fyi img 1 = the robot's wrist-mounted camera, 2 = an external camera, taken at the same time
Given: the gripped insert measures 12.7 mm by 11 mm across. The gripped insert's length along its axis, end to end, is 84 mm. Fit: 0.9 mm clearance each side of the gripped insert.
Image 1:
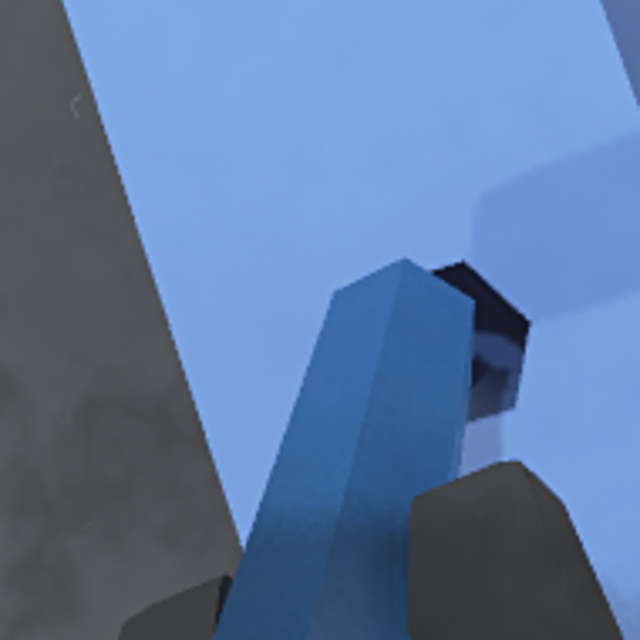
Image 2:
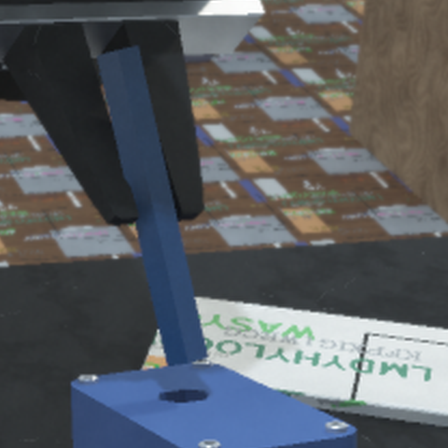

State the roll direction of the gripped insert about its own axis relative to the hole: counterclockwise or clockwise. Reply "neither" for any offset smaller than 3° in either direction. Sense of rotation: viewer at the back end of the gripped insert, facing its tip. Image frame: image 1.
Counterclockwise

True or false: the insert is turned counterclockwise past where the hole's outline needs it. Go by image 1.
True

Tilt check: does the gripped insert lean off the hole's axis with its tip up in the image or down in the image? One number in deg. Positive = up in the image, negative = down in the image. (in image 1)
8

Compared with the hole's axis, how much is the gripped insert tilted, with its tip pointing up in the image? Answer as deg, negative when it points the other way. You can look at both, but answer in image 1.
8

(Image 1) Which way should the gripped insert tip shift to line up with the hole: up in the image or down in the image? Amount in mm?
Down, 3.4 mm

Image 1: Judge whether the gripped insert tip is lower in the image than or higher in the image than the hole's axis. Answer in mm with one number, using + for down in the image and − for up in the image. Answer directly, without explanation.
-3.4

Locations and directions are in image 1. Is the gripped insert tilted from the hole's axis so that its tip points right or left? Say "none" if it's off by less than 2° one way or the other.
Left

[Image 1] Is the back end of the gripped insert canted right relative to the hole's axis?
Yes
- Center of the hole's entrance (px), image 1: (448,347)
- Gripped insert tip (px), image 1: (402,334)
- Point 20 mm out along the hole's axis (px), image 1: (381,412)
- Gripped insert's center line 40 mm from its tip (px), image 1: (341,600)
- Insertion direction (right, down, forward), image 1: [0.30, -0.01, 0.95]
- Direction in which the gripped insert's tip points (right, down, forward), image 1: [0.12, -0.15, 0.98]
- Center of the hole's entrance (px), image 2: (183,395)
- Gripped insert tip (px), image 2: (187,360)
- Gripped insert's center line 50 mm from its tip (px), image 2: (146,177)
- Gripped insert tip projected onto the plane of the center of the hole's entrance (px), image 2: (188,398)
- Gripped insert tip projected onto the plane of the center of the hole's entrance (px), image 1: (436,305)

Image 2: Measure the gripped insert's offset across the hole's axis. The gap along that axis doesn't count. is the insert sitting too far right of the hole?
yes

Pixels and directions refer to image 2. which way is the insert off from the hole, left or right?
right

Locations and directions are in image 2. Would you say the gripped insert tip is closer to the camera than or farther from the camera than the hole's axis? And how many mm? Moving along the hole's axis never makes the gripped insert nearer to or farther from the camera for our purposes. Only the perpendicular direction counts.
Closer, 3.3 mm

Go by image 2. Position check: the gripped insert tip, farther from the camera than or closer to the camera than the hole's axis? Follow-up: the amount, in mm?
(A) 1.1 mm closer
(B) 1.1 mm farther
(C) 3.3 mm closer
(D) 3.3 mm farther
C
